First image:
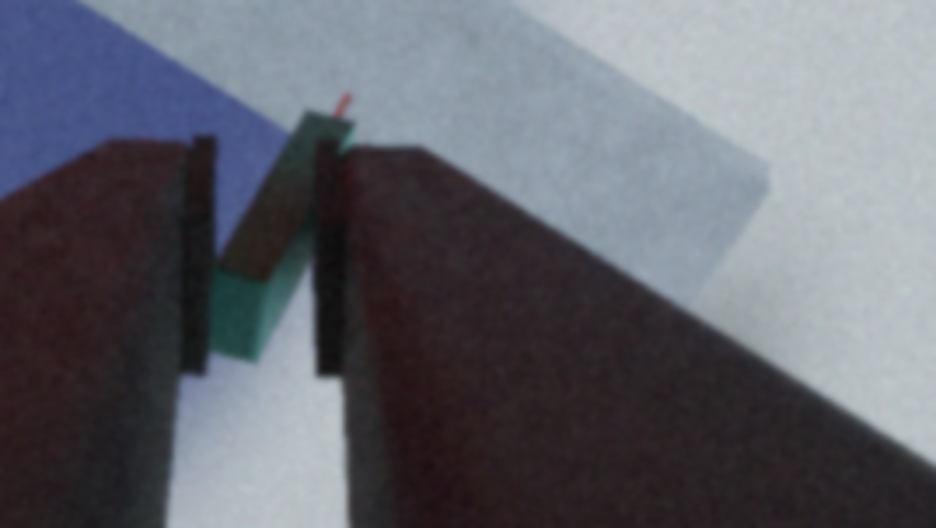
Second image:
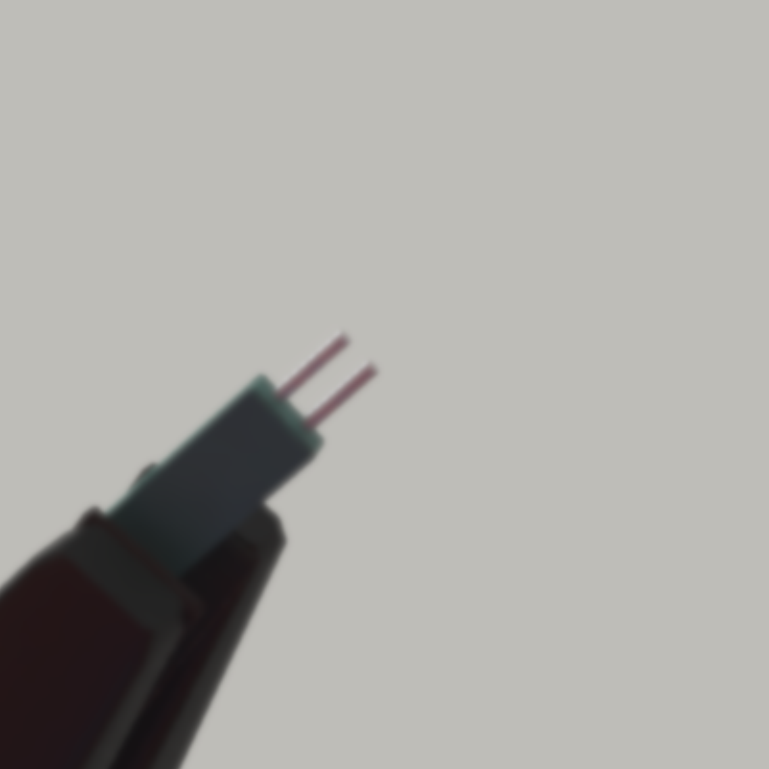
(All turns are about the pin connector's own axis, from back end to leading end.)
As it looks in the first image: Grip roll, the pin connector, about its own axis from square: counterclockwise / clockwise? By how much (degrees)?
clockwise, 7°

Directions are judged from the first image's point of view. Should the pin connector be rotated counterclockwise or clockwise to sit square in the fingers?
counterclockwise

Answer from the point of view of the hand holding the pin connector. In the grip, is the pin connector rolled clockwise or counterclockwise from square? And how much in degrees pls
clockwise, 7°

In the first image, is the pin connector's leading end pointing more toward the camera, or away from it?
away
